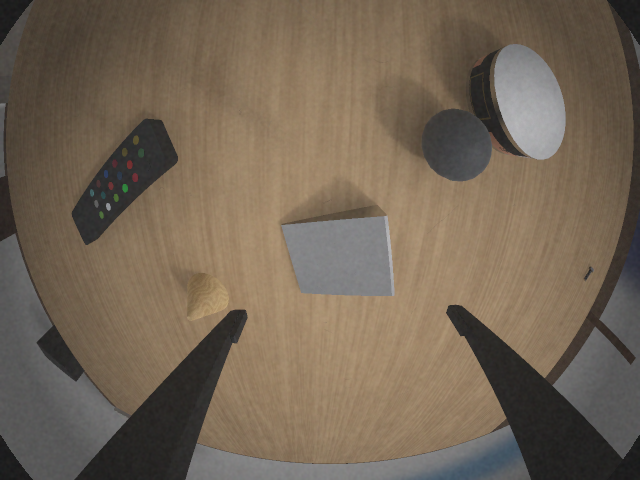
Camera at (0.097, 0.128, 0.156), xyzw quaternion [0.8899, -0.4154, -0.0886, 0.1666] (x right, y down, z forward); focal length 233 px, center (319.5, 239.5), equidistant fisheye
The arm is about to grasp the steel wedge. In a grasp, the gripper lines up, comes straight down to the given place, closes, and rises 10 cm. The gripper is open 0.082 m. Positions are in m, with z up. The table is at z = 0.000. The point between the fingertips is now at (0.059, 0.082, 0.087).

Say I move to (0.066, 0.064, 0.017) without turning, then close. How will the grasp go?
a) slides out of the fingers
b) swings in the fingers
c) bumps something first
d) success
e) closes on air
a

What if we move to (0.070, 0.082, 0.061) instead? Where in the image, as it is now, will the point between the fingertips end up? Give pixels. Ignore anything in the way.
(361, 265)

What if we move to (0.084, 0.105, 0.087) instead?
(355, 232)
